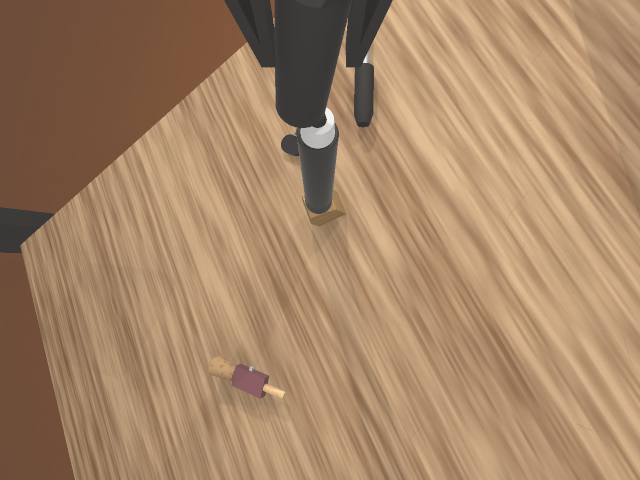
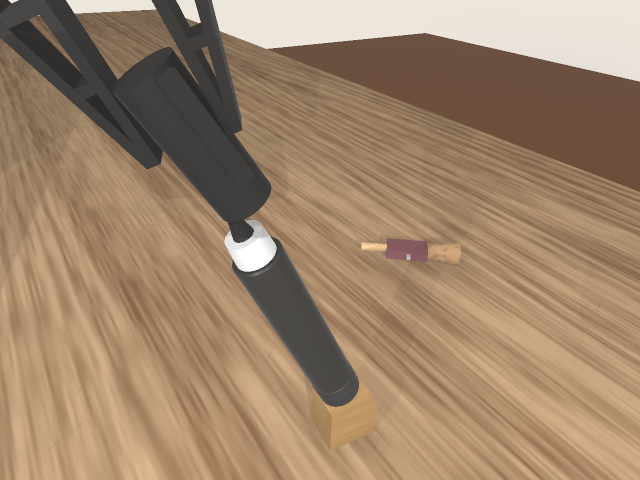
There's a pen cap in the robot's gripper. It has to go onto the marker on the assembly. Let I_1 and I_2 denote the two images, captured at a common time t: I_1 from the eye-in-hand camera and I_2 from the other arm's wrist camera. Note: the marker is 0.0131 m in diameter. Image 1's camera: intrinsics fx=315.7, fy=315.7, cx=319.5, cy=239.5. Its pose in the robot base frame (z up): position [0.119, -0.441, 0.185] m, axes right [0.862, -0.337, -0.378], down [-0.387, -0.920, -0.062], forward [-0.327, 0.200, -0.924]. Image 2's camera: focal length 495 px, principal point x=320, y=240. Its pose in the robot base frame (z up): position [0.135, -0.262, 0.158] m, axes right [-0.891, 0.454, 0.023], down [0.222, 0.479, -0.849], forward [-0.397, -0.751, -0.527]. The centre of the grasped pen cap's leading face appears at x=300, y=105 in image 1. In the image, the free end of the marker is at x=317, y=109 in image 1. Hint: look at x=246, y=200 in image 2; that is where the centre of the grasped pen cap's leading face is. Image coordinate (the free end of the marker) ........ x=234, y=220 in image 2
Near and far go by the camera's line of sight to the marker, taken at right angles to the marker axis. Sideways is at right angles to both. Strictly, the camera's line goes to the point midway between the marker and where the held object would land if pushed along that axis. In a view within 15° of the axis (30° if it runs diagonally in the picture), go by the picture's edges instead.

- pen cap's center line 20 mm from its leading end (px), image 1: x=306, y=58
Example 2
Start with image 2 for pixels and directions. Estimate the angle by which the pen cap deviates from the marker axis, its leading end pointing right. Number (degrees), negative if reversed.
7
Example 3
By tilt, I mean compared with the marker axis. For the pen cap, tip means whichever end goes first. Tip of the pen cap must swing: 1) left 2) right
1
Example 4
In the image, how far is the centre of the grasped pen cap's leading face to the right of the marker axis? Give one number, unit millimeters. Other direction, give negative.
5.5
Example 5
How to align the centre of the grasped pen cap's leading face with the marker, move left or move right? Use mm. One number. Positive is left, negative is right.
5.5
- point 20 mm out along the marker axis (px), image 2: x=198, y=163
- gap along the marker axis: 3.7 mm
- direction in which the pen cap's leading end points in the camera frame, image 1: [-0.13, 0.21, 0.97]
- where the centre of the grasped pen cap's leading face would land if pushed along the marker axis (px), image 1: x=301, y=112
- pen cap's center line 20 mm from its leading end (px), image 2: x=202, y=145
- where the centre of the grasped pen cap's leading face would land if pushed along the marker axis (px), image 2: x=252, y=210
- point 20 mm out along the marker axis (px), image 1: x=316, y=65
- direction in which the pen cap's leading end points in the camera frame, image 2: [0.45, 0.64, 0.62]
